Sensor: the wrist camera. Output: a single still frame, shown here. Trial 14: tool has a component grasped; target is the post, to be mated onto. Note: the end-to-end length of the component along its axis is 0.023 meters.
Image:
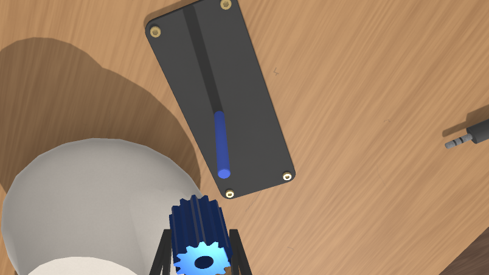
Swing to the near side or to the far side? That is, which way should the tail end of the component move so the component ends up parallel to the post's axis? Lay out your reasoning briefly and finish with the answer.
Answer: If it were straight, the component would be seen about 42° from end-on
It's seen about 45° from end-on
Its tail end leans 45 - 42 = 3° to the far side, so its leading end points to the near side
Answer: near side
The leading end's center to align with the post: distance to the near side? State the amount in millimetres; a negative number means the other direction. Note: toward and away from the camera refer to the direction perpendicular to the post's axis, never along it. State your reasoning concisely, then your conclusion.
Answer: Leading end at [195, 214], post at [224, 173]
Gap along the axis ≈ 19.8 mm
Pushed straight on, it lands at [196, 183]
Its miss has a component of 8.8 px to the far side
Scale that way ≈ 1.83 px/mm
Offset = 8.8 / 1.83 = 4.8 mm
Answer: 4.8
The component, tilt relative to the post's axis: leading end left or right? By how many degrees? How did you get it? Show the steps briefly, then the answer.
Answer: Leading end at [195, 214]
20 mm back along its center line: [202, 254]
If it were straight, that would be at [194, 253]
The difference has a component of 7.5 px right
At about 2.81 px/mm, that's 7.5 / 2.81 = 2.7 mm
Its tail end leans asin(2.7 / 20) = 8° that way, so its leading end points left
Answer: left, 8°
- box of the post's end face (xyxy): [217, 168, 230, 179]
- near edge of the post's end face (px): [224, 168]
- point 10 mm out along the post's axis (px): [225, 188]
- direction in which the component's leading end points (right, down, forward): [-0.14, -0.55, 0.83]
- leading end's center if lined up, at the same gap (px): [226, 204]
